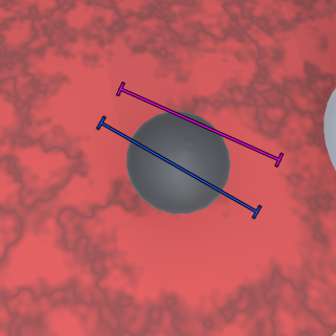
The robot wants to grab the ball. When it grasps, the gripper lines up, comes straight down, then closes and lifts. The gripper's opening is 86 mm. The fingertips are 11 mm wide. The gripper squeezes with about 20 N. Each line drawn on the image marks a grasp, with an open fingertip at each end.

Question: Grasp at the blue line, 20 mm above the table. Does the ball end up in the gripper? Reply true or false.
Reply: true
